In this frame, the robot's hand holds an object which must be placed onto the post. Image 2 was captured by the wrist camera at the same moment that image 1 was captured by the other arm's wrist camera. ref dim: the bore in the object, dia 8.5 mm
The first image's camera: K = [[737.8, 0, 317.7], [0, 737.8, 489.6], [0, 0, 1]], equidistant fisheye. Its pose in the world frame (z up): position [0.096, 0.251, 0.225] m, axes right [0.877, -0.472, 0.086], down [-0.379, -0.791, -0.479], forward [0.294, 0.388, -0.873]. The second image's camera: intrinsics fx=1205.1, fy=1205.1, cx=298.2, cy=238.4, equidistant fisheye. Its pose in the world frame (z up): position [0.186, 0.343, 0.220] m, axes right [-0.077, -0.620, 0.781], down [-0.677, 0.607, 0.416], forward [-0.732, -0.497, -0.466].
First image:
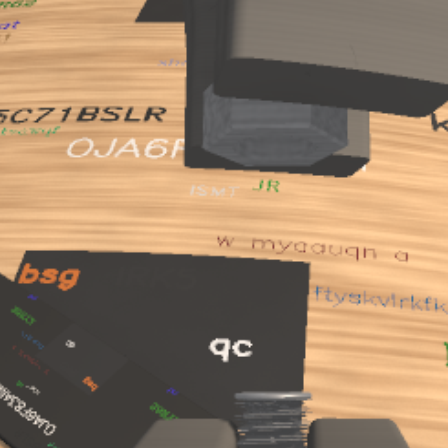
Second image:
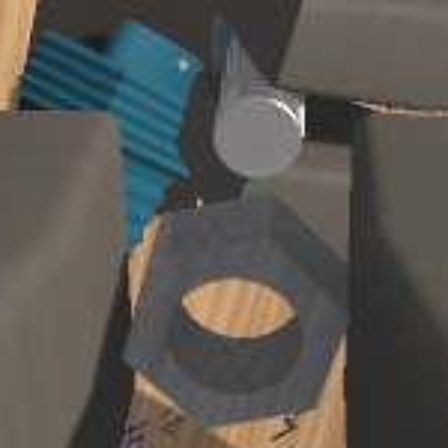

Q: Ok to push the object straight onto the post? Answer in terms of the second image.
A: Yes. It's lined up and straight, so guide it straight on.
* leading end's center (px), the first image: (274, 148)
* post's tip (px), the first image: (273, 392)
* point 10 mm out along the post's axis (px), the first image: (273, 292)
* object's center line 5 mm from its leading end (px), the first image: (275, 103)
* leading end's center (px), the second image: (240, 284)
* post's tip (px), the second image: (257, 139)
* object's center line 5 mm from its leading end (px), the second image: (236, 323)
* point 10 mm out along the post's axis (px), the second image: (251, 188)
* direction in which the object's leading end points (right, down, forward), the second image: [0.01, -0.46, 0.89]
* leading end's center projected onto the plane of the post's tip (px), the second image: (257, 138)
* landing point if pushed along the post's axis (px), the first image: (273, 392)
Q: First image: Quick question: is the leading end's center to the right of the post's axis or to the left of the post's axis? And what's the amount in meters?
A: right, 0.0001 m
